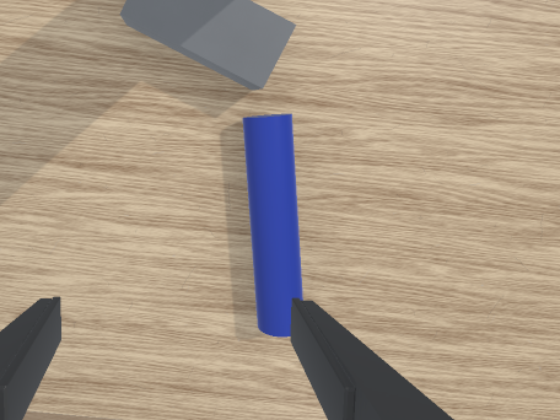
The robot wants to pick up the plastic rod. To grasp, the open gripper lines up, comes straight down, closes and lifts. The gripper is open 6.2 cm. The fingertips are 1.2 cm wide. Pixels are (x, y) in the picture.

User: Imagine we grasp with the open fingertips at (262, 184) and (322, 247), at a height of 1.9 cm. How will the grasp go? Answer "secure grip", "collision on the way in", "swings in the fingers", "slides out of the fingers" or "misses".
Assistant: collision on the way in
